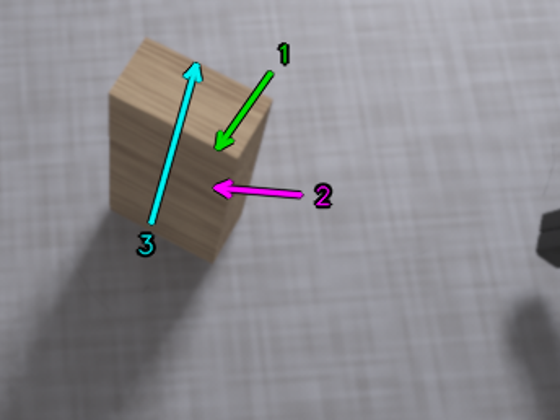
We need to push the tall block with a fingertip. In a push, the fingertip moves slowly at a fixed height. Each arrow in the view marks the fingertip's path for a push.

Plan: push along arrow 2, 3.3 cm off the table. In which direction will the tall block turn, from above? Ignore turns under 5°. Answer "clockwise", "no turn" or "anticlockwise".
no turn

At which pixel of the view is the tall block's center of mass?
(182, 160)
